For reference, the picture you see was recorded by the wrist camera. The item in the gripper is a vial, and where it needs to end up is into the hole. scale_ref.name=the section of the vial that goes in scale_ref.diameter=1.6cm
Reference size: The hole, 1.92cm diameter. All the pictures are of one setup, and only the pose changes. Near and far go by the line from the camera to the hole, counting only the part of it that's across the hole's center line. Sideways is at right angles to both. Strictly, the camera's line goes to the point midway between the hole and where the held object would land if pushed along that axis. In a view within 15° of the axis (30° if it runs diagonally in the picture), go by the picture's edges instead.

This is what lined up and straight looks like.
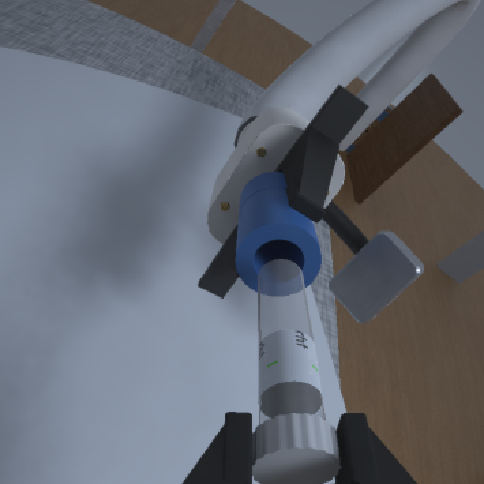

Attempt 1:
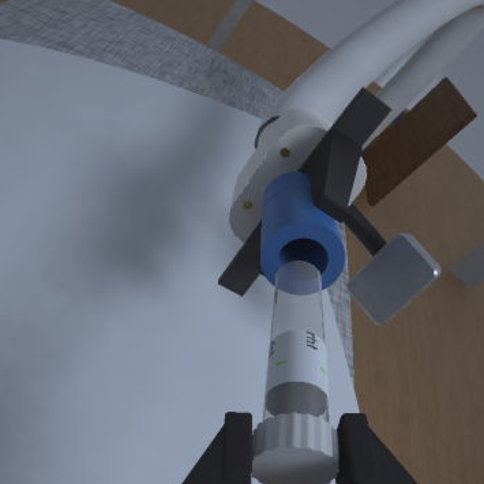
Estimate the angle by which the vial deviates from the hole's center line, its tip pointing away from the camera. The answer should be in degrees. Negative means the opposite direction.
1
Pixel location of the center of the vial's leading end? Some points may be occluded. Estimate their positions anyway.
[298, 278]
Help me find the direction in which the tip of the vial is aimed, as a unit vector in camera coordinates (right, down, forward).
[0.09, -0.64, 0.76]
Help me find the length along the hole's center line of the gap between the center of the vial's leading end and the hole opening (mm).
12.0 mm

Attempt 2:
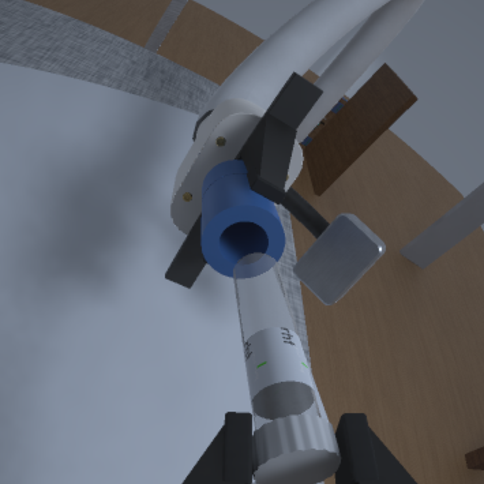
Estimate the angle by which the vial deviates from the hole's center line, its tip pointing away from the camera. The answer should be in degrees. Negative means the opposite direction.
-2
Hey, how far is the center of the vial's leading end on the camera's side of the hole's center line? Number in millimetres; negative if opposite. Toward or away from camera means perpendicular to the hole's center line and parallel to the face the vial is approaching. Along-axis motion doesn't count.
-1.0
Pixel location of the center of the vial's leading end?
[255, 270]
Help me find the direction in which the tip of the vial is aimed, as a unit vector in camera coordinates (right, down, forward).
[-0.12, -0.68, 0.72]
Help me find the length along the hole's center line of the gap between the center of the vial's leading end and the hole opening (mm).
18.4 mm

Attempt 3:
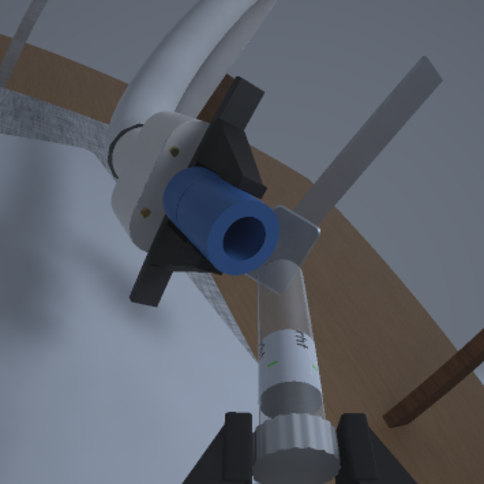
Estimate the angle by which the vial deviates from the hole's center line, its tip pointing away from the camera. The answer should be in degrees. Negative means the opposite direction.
19
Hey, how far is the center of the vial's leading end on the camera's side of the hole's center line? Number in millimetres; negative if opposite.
-2.1
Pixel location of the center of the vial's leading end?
[280, 277]
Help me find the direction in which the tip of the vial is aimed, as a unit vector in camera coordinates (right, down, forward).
[0.00, -0.65, 0.76]
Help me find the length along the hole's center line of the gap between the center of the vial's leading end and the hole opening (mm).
26.9 mm

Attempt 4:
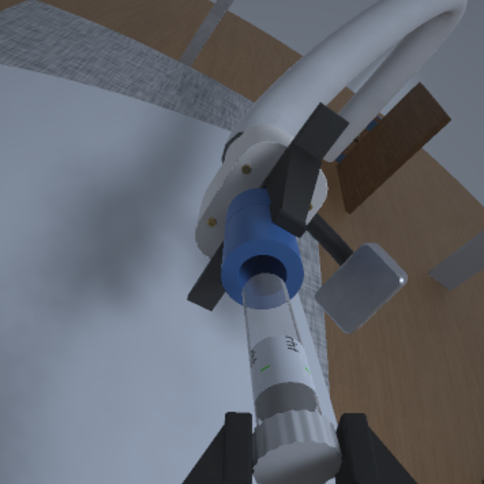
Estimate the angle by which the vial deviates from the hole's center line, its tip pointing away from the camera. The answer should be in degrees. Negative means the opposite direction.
3
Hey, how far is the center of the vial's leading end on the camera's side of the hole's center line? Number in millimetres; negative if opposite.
2.0
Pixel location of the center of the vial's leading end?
[264, 291]
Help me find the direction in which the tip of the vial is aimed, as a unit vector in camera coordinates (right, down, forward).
[-0.08, -0.58, 0.81]
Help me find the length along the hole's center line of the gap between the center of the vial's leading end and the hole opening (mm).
13.6 mm

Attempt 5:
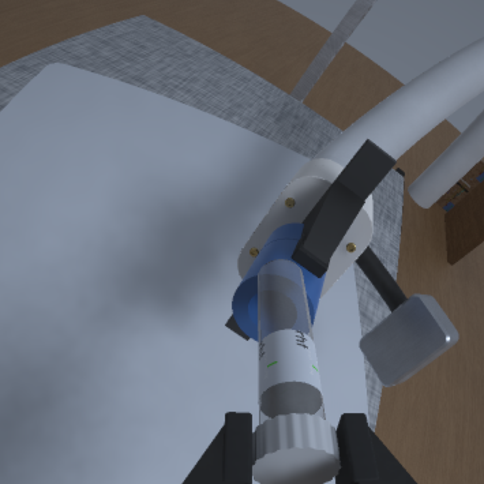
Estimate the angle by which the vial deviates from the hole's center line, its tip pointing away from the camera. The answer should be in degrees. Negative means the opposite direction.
-1
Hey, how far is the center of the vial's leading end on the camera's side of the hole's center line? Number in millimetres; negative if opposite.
16.8
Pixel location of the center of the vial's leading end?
[280, 277]
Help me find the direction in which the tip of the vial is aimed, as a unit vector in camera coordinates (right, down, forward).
[0.00, -0.65, 0.76]
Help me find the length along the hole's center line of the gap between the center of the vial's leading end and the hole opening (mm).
2.5 mm

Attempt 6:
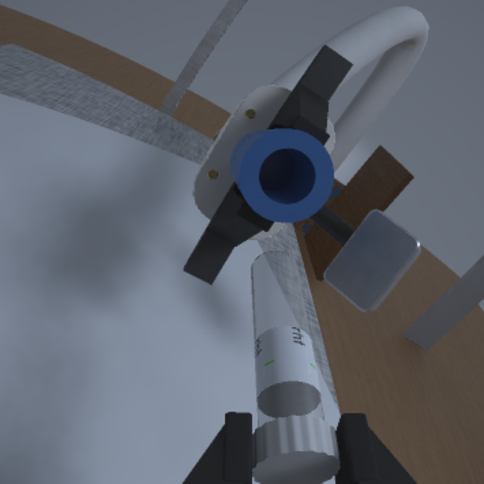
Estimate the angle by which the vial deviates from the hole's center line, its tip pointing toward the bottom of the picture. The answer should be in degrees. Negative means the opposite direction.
-17
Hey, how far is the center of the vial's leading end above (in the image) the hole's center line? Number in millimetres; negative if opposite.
-31.4
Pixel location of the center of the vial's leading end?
[273, 268]
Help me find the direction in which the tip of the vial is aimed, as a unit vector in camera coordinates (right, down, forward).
[-0.04, -0.69, 0.72]
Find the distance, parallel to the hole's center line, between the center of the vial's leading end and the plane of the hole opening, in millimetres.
Hard to tell from nearly end-on: probably 0 to 10 mm. A side view would help.

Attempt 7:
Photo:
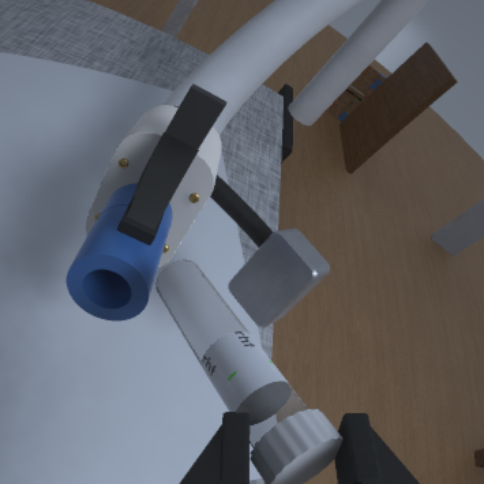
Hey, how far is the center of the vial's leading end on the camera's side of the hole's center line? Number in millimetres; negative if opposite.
20.4
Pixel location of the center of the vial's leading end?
[177, 279]
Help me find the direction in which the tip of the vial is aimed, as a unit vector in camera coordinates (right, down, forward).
[-0.50, -0.62, 0.61]
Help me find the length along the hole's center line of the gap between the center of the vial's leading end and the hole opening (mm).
6.0 mm
